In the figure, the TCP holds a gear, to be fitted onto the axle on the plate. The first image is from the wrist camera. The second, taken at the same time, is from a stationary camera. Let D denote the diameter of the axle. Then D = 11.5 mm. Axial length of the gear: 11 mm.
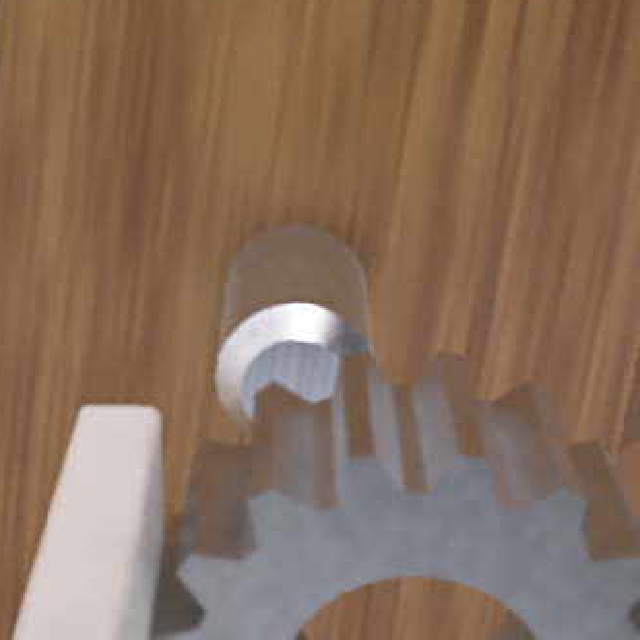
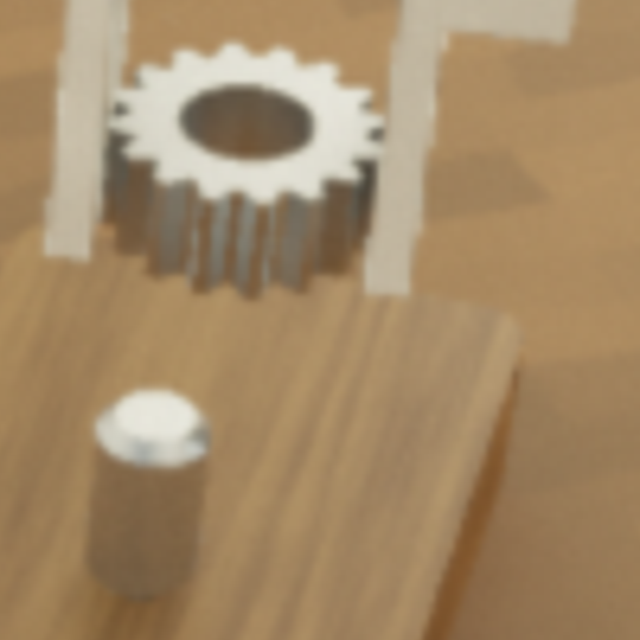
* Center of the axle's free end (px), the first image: (296, 390)
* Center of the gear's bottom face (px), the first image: (399, 568)
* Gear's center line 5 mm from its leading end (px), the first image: (405, 621)
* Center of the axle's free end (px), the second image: (155, 415)
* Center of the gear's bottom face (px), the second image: (236, 219)
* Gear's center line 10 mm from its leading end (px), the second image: (246, 135)
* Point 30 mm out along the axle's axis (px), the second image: (181, 169)
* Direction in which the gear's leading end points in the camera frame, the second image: [0.03, 0.76, 0.65]
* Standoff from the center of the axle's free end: 24.2 mm
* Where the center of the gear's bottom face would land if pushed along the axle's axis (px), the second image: (214, 416)
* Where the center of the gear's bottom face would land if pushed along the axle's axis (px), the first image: (377, 378)

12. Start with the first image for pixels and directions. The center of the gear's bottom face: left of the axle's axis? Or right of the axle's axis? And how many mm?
5.7 mm right
